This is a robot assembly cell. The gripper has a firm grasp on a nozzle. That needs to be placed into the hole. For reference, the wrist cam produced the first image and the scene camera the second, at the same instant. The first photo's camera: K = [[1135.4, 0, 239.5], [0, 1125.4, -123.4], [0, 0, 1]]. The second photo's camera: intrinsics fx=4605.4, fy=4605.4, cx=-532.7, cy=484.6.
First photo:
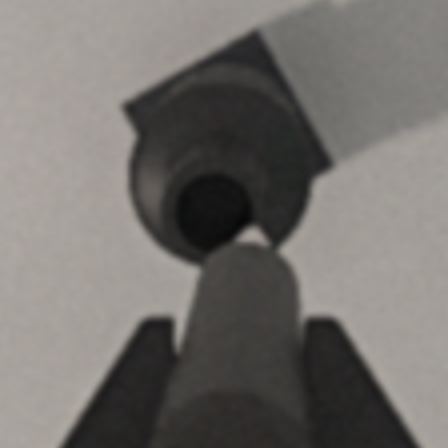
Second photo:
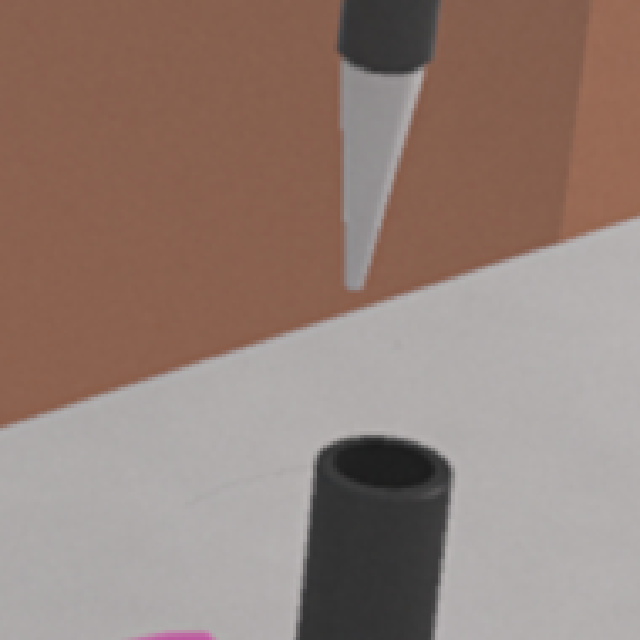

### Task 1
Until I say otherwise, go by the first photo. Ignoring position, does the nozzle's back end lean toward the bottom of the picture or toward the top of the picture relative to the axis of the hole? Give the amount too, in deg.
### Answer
0.0°

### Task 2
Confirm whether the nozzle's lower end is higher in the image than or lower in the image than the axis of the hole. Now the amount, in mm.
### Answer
higher, 1.7 mm

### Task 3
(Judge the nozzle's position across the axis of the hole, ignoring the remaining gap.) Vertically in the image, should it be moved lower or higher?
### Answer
Lower

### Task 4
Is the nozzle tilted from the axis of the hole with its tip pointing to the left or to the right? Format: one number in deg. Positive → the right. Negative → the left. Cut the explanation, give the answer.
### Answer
1.2

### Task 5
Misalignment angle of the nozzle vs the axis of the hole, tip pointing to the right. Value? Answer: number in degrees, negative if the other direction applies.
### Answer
1.2

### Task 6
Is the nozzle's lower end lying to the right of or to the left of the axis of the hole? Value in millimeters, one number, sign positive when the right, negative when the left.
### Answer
6.1

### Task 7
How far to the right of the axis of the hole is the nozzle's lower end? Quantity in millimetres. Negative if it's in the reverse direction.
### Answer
6.1
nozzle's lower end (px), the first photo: [253, 235]
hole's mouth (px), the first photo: [213, 212]
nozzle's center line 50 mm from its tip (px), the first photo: [242, 352]
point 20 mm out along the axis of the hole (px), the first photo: [208, 240]
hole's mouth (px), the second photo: [384, 465]
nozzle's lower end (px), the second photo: [353, 286]
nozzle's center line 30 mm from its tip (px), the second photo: [384, 55]
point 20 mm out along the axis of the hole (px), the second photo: [401, 319]
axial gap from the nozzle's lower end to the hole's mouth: 24.7 mm
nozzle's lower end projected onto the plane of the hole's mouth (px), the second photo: [334, 467]
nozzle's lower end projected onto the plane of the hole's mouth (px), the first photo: [253, 201]
